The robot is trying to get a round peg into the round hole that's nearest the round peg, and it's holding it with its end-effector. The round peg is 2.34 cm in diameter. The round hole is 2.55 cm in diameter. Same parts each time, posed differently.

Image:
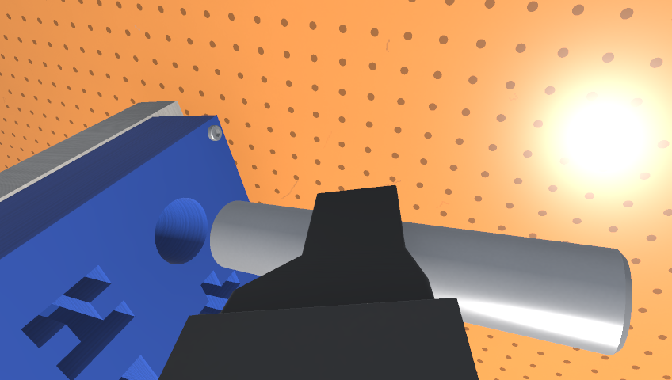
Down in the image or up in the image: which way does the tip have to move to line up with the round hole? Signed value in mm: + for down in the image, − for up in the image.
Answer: 2
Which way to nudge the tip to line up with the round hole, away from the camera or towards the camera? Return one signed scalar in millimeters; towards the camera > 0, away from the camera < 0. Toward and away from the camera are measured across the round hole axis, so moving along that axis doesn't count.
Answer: -3
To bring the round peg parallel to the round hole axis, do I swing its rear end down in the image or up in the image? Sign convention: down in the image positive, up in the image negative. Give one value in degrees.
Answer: -2

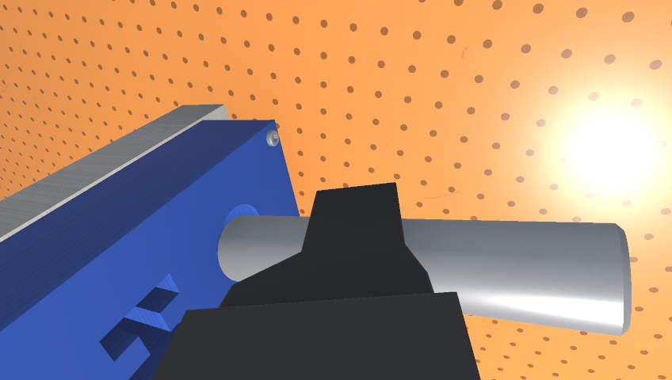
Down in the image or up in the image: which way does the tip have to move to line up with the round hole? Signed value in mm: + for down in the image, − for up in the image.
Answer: -3
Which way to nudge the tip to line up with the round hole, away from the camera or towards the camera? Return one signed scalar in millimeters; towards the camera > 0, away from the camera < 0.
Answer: -2
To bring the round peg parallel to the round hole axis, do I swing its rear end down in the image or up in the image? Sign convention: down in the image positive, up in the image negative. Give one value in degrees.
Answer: 4

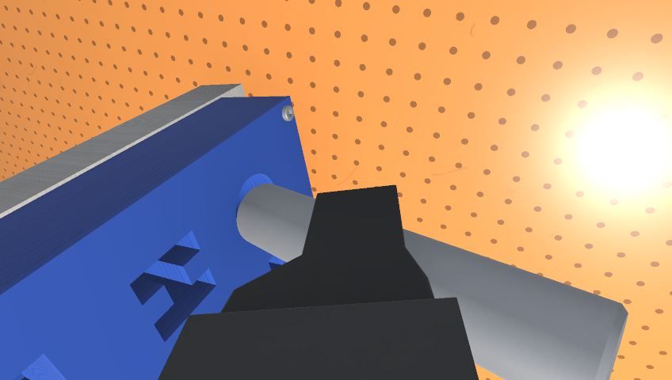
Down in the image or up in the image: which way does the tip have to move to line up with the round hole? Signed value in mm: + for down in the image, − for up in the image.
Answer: -2
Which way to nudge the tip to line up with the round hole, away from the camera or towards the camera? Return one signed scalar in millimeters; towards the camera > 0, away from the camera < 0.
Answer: -2
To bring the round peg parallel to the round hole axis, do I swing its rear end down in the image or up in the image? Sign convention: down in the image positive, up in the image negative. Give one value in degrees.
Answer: -10

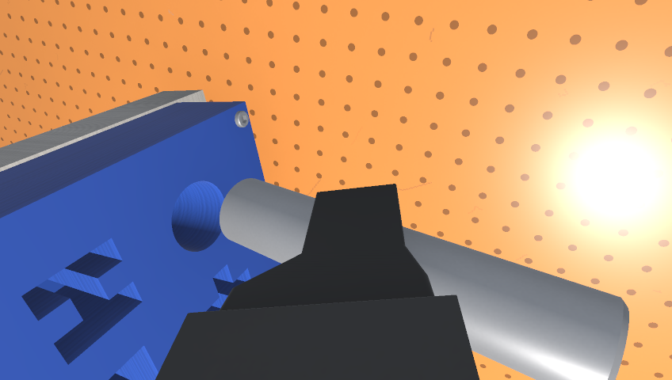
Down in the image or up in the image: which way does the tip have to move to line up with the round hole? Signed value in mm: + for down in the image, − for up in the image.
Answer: 5
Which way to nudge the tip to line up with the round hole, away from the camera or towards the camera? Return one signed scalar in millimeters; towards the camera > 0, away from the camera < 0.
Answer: 5
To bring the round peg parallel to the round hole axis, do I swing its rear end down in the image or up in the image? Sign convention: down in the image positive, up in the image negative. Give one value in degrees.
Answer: -10
